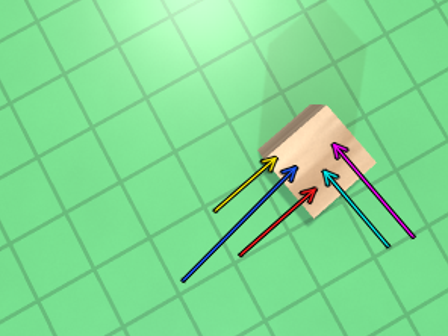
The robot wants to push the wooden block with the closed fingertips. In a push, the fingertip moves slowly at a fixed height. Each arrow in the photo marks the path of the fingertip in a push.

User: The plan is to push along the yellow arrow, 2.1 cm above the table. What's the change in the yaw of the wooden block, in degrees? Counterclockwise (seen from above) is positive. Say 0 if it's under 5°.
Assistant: -21
